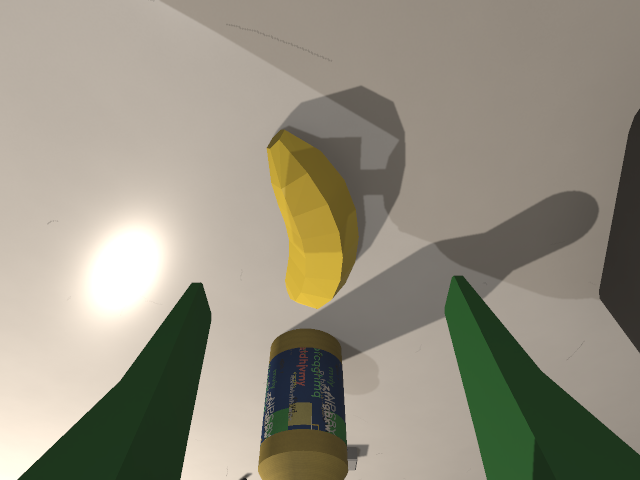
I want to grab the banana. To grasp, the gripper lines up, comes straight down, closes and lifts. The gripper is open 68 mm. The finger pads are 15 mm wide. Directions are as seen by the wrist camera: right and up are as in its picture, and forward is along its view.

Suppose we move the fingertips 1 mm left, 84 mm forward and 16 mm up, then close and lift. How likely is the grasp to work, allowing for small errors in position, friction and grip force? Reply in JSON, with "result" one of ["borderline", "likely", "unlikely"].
{"result": "borderline"}

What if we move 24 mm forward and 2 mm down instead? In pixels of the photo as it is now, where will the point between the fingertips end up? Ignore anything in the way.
[325, 291]

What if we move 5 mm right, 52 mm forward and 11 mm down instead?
[336, 304]

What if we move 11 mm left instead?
[286, 295]

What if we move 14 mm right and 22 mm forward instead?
[368, 286]
